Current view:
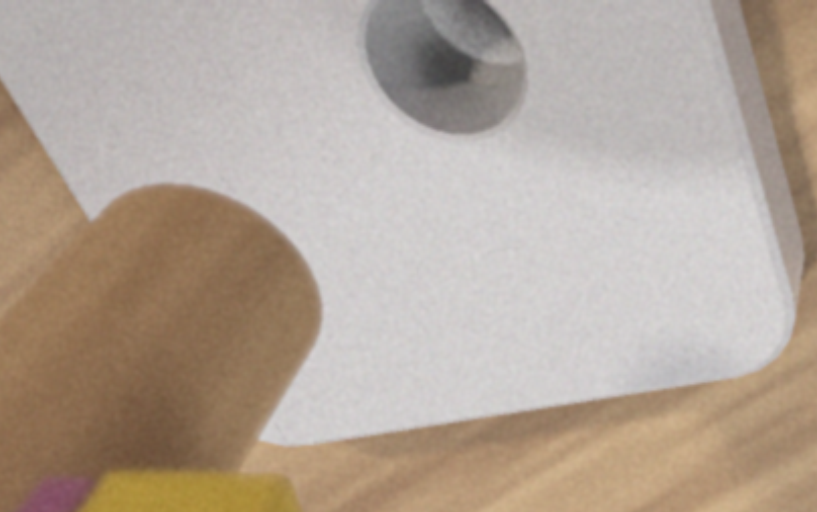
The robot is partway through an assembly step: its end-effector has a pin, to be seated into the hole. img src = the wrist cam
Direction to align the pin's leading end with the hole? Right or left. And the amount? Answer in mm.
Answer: Right, 0.5 mm
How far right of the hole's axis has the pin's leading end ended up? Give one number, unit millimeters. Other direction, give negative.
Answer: -0.5
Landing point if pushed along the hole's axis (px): (425, 11)
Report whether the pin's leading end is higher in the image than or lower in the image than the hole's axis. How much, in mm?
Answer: Higher, 4.2 mm
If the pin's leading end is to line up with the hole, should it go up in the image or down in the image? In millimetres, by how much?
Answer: Down, 4.2 mm
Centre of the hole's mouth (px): (443, 62)
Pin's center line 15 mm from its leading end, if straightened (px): (94, 430)
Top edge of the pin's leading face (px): (167, 183)
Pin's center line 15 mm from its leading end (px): (97, 432)
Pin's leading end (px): (208, 286)
